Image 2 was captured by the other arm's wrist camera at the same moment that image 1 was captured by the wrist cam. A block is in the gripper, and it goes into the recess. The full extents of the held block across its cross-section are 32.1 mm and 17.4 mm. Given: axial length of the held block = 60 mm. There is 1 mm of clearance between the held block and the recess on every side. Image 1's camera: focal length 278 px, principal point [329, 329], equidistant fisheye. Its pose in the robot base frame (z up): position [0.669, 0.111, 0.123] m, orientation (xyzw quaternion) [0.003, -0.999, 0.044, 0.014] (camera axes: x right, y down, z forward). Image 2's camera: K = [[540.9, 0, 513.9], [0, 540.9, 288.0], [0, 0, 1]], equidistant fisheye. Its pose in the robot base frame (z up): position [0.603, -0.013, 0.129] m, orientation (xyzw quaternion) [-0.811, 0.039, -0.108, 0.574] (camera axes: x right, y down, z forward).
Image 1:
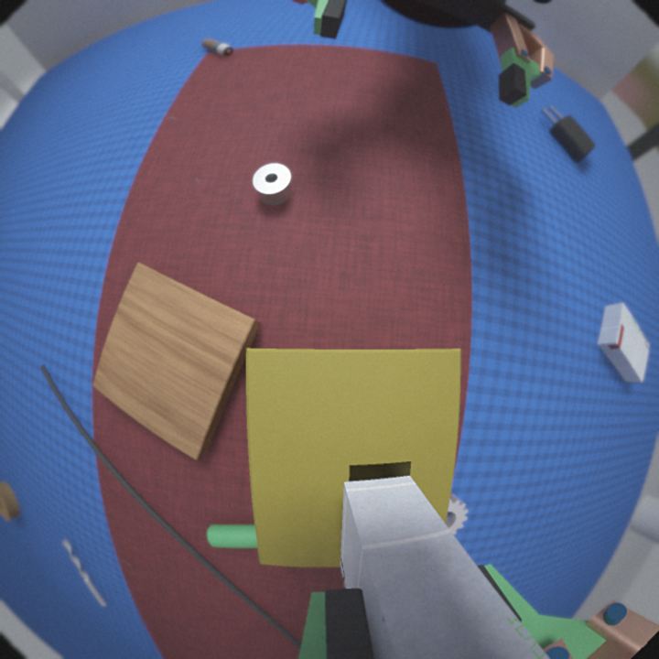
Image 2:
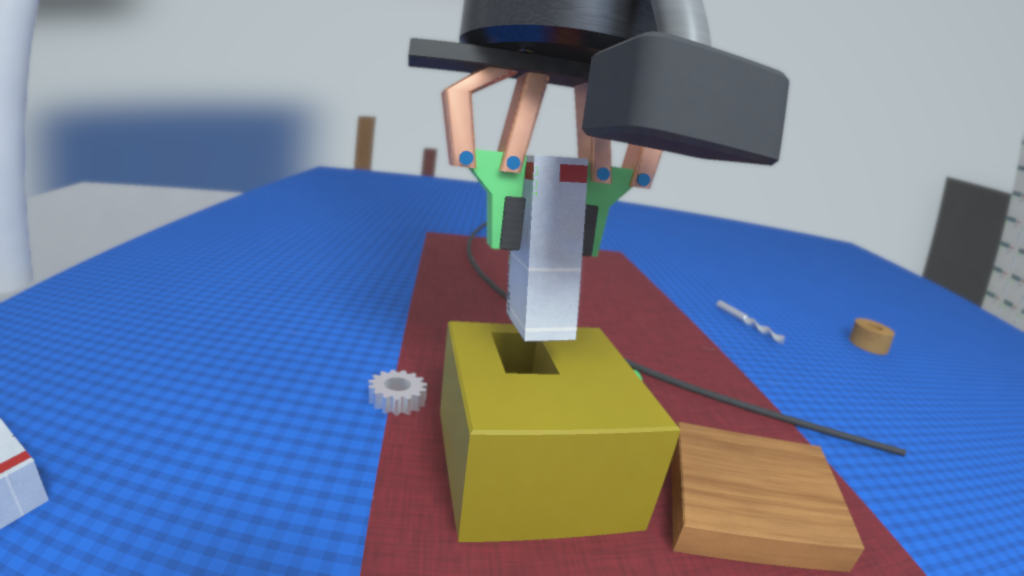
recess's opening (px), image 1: [378, 509]
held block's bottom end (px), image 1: [373, 524]
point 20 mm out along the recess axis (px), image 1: [392, 546]
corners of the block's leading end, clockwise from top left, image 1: [344, 481], [409, 475], [395, 556], [340, 563]
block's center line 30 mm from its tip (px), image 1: [405, 608]
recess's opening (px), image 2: [523, 352]
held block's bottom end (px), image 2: [538, 325]
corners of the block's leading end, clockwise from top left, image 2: [506, 313], [550, 313], [575, 339], [524, 341]
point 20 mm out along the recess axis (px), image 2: [530, 301]
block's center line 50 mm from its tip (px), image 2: [547, 184]
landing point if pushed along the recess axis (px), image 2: [534, 354]
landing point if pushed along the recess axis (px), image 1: [366, 505]
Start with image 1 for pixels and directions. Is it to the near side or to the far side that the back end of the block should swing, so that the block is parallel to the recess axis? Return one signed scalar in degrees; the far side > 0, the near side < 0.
-7
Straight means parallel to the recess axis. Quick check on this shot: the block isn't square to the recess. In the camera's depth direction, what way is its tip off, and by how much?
Toward the camera, 7°
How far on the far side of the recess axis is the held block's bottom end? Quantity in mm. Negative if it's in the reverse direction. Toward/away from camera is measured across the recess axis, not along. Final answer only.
-3.2
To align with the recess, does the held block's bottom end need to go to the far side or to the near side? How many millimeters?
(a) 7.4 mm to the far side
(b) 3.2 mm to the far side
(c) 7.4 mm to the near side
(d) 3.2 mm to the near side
b
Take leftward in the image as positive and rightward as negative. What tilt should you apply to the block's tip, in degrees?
-2°
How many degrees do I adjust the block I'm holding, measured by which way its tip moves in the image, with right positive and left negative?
2°
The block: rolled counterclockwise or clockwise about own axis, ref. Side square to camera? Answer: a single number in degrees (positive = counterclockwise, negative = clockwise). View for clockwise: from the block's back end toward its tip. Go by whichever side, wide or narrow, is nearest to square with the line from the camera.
-19
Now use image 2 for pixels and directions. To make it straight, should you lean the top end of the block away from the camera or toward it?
toward
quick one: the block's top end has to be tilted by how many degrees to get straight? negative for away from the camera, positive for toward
+5°
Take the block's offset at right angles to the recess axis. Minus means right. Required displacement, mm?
4.1 mm
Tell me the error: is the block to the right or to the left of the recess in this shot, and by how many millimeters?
To the right, 4.1 millimeters
